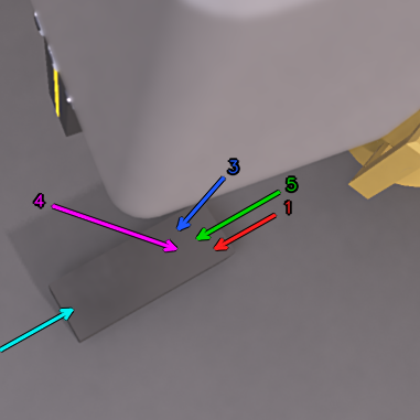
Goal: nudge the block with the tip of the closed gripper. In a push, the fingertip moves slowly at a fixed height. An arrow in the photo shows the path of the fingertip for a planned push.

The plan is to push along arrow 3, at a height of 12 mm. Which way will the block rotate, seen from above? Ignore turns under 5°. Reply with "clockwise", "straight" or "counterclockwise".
straight
